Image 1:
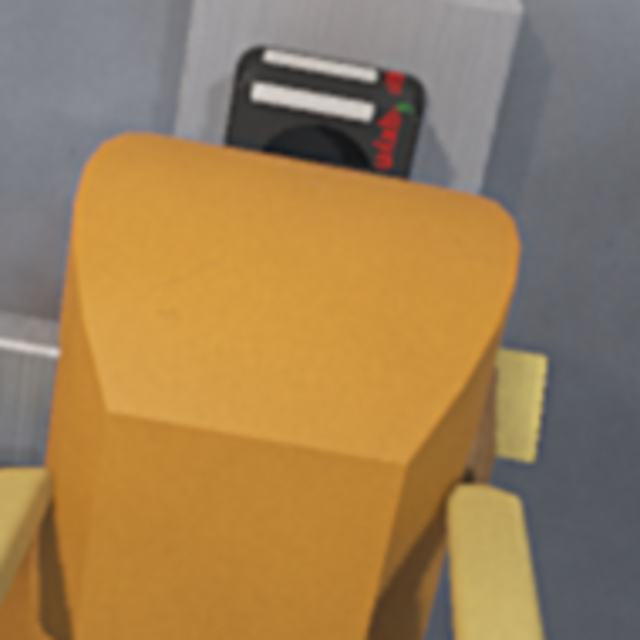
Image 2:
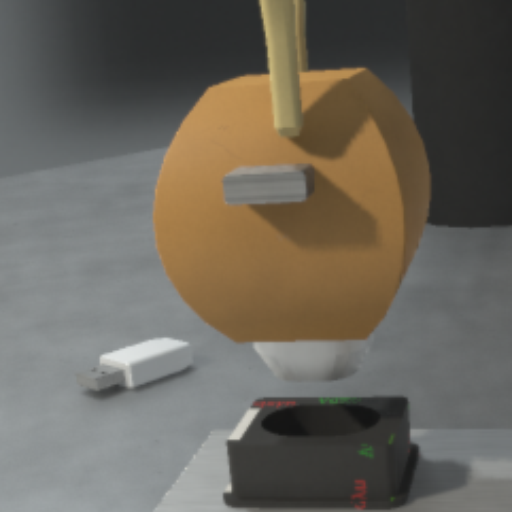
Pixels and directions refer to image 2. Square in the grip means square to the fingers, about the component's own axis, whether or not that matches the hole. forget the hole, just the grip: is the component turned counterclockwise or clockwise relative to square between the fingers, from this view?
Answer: clockwise
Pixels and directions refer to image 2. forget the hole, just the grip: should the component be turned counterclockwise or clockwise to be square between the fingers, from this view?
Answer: counterclockwise
